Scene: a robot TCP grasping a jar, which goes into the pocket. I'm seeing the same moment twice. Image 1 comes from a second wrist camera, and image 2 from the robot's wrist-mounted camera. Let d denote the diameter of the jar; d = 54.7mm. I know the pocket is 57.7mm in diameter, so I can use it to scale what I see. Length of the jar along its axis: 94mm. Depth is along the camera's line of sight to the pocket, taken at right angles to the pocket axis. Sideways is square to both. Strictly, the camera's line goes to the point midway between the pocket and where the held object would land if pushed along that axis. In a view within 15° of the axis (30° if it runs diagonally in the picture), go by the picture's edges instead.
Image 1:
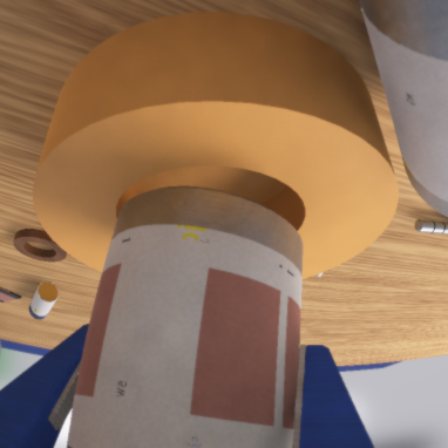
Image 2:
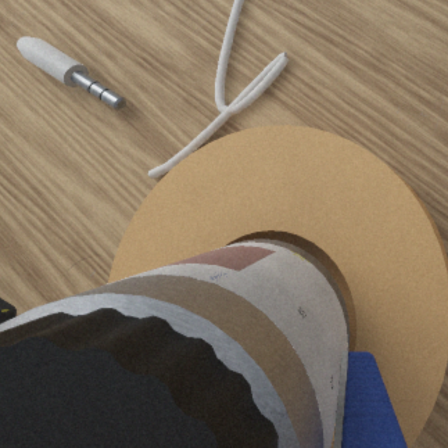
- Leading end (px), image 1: x=210, y=236
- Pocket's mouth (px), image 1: x=210, y=221
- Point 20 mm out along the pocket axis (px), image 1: x=213, y=284
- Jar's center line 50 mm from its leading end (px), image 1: x=186, y=407
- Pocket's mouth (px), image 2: x=266, y=325
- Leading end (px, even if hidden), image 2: x=259, y=332
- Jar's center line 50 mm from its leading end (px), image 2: x=189, y=412
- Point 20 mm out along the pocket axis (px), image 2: x=236, y=342
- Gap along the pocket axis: 5 mm
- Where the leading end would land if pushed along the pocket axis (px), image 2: x=266, y=328
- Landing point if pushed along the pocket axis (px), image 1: x=210, y=220
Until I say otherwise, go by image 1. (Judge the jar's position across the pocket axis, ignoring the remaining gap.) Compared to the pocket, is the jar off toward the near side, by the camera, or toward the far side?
Toward the near side, 1 mm.
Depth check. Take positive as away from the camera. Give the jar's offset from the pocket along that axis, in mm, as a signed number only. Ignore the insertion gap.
-1
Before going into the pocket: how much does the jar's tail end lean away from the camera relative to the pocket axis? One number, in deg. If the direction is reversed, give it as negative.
-1
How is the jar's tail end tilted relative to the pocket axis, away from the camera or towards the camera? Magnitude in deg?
Towards, 1°
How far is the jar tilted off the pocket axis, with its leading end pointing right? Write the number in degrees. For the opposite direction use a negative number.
10
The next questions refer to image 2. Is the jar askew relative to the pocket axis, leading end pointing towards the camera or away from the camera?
Away
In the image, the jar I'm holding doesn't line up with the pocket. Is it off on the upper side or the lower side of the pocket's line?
lower
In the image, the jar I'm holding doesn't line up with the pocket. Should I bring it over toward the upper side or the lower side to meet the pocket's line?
upper
